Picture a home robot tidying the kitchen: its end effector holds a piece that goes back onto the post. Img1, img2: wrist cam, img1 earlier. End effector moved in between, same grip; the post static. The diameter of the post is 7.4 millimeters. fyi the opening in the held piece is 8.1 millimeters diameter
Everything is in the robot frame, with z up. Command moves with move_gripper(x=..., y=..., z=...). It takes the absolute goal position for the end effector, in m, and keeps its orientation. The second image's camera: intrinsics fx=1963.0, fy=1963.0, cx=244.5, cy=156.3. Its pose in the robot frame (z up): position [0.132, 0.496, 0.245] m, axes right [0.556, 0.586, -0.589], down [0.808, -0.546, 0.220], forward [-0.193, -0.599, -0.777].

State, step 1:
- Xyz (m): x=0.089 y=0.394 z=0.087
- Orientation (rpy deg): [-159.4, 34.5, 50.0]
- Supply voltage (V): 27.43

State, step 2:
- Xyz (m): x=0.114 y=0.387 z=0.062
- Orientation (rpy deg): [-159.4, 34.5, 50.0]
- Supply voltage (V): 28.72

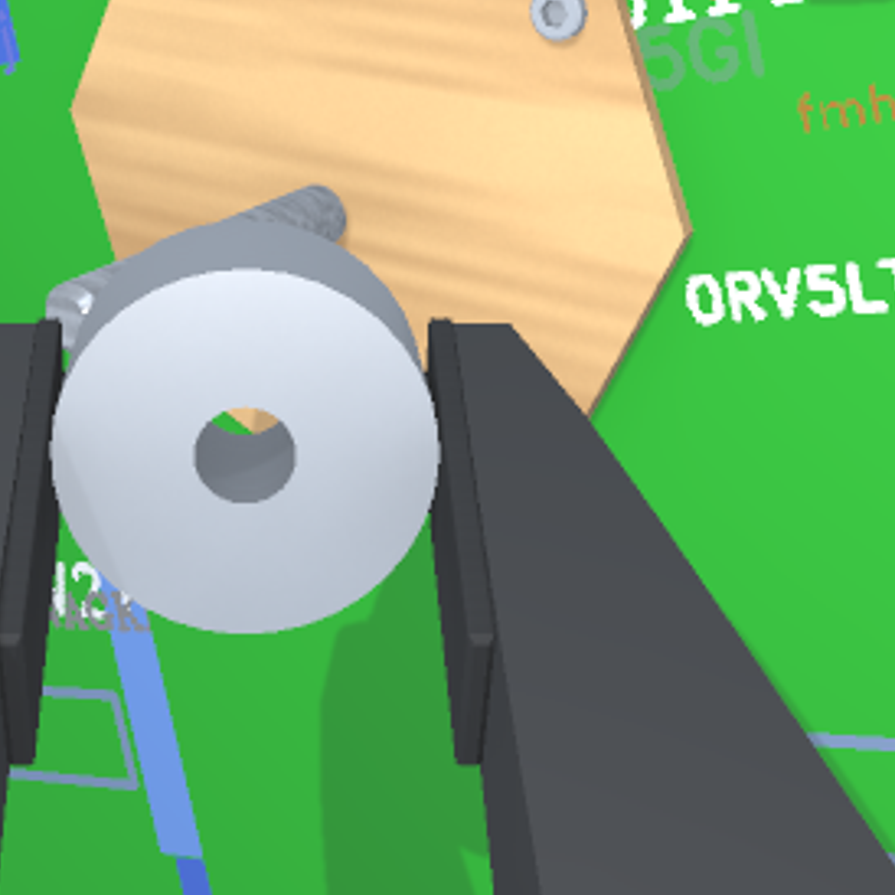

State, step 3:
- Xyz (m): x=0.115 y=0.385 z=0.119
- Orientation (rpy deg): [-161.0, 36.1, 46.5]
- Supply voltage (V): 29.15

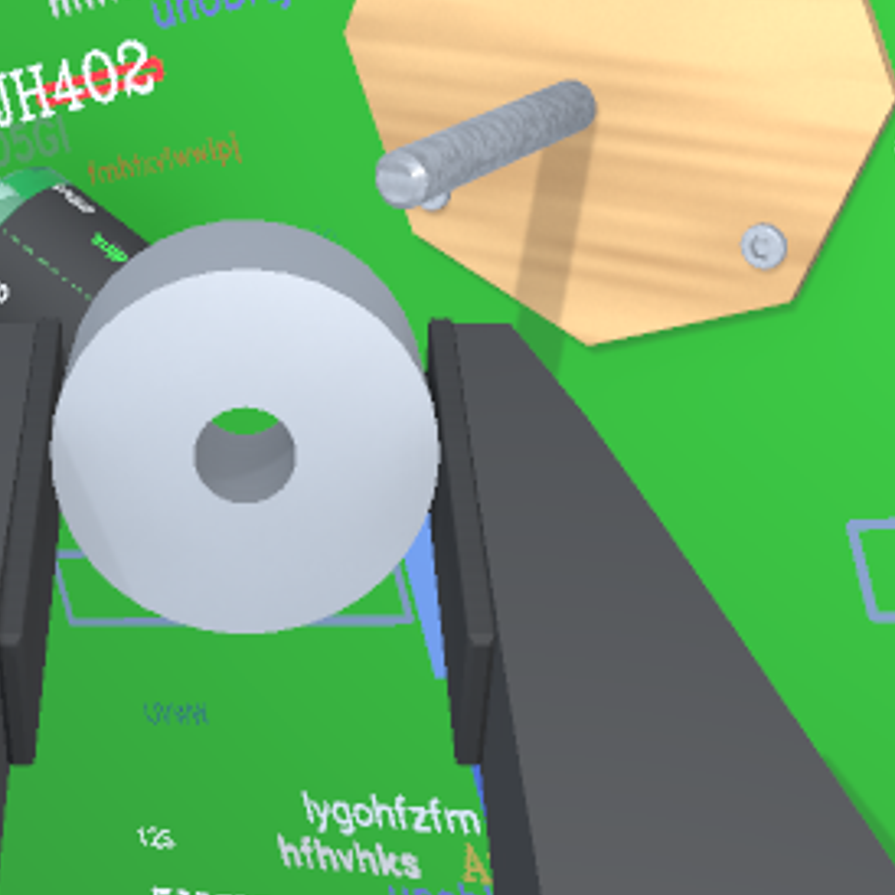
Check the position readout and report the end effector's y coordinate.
0.385
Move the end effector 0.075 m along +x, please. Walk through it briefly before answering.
Now at x=0.115 y=0.385 z=0.119
Move by x=0.075 y=0.000 z=0.000
x: 0.115 + 0.075 = 0.190
y: 0.385 + 0.000 = 0.385
z: 0.119 + 0.000 = 0.119
Answer: move_gripper(x=0.190, y=0.385, z=0.119)
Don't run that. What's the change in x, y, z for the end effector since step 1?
x=0.026 y=-0.009 z=0.032
